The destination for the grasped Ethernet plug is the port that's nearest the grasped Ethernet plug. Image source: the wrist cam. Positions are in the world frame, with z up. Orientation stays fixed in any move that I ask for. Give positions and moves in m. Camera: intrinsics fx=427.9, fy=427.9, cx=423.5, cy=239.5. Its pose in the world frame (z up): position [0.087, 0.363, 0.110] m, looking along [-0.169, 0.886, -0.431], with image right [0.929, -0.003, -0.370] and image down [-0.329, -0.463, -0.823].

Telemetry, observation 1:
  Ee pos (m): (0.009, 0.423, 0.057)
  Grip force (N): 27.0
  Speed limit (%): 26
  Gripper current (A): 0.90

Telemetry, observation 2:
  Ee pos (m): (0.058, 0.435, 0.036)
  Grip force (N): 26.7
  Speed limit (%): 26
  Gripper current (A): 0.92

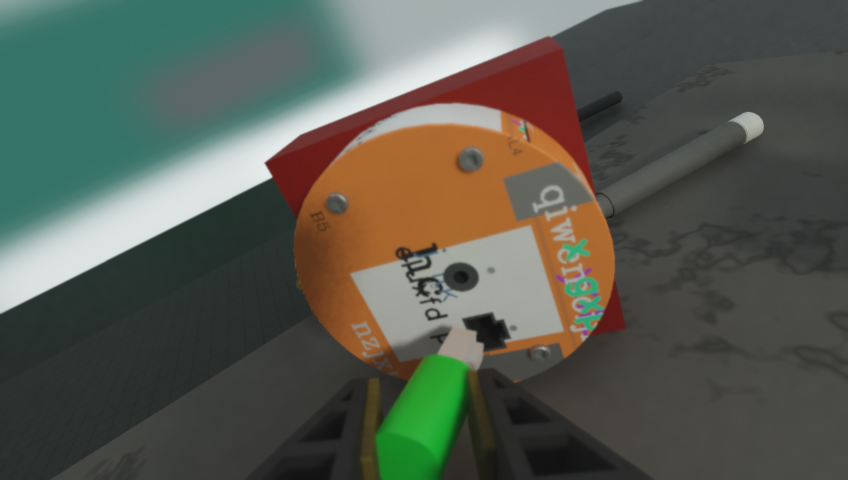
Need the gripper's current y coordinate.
0.435
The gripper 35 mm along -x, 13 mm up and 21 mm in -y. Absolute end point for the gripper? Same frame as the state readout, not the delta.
(0.023, 0.414, 0.049)
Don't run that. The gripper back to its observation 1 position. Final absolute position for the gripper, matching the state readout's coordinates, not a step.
(0.009, 0.423, 0.057)
